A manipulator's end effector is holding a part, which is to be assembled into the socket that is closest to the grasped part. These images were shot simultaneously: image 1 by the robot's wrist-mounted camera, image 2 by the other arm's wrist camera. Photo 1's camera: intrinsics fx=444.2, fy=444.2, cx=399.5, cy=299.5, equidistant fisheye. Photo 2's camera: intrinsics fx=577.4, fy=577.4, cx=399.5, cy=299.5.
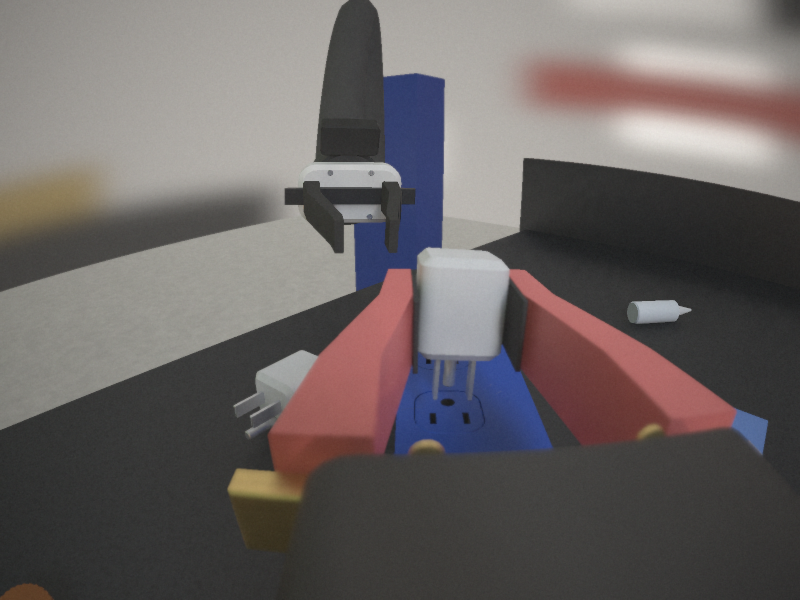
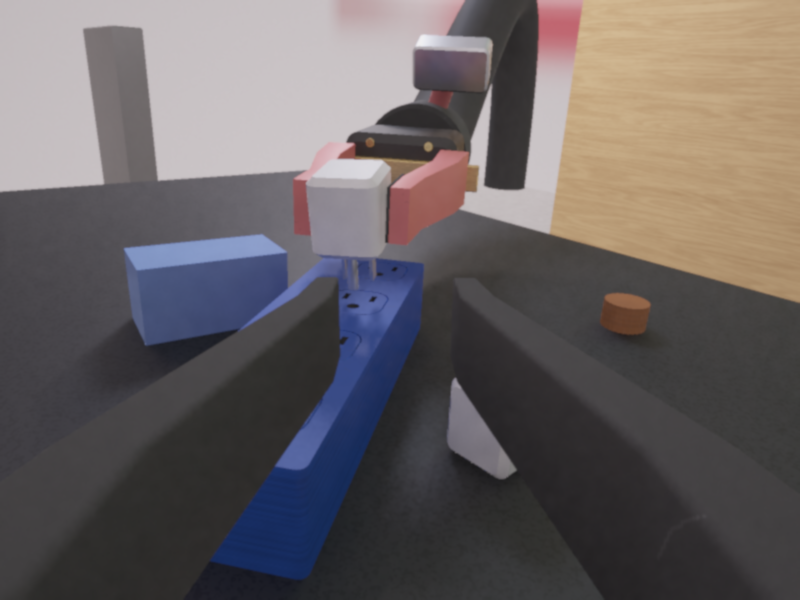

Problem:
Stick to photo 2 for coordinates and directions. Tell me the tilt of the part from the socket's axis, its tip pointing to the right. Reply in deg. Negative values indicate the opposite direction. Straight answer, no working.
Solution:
5
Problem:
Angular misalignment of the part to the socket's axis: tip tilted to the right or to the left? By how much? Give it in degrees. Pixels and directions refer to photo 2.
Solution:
right, 5°
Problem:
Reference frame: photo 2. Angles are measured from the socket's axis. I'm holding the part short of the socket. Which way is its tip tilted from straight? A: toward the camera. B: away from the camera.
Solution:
B
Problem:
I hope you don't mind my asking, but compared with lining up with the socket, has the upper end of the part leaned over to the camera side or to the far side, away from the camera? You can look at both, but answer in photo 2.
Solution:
Camera side
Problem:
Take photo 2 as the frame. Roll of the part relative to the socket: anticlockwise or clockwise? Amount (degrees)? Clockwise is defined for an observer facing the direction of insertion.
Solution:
anticlockwise, 1°
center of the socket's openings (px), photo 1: (448, 410)
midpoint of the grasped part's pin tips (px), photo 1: (450, 391)
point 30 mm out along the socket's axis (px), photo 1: (452, 341)
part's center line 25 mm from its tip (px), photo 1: (455, 328)
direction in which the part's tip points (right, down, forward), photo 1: [-0.05, 0.97, 0.22]
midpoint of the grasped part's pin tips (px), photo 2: (356, 283)
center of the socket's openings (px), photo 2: (356, 301)
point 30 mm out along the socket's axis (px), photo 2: (358, 237)
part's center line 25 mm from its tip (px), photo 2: (353, 231)
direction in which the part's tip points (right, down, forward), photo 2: [0.02, 0.88, 0.48]
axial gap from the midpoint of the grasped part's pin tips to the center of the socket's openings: 8.9 mm
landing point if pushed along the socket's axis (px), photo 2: (356, 301)
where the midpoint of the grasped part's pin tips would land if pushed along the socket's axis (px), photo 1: (448, 410)
